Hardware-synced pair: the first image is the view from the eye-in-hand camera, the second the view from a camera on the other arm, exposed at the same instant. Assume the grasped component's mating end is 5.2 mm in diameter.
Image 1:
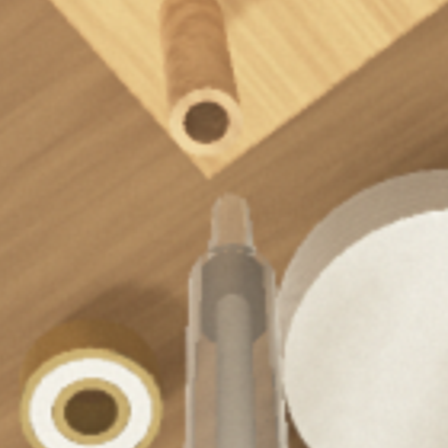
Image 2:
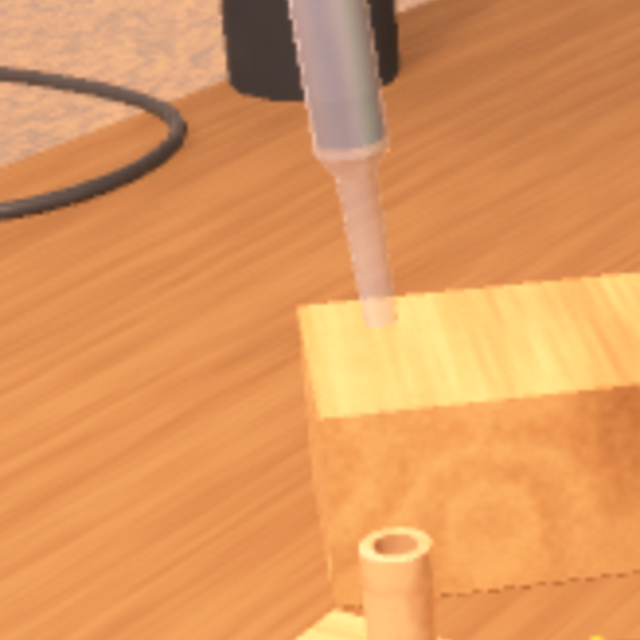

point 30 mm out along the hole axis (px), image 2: (379, 329)
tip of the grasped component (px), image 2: (381, 321)
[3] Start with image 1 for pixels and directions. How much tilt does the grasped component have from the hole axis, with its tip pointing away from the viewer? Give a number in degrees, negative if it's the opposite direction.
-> 5.6
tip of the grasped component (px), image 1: (230, 210)
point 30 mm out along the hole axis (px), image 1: (222, 225)
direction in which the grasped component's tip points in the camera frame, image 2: [0.13, 0.93, 0.34]
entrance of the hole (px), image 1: (206, 122)
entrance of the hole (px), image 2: (395, 544)
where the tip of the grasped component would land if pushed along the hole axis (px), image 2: (397, 536)
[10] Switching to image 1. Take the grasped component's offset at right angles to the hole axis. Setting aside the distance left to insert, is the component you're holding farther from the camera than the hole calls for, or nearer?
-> Nearer
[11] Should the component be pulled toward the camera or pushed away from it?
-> pushed
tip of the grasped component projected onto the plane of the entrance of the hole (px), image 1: (213, 108)
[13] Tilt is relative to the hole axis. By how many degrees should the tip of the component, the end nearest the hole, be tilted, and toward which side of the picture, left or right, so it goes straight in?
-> 2.9° to the left
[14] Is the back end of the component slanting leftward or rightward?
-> It slants leftward.
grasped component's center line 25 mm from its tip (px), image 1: (232, 295)
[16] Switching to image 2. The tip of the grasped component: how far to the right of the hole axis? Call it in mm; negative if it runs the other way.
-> 0.3
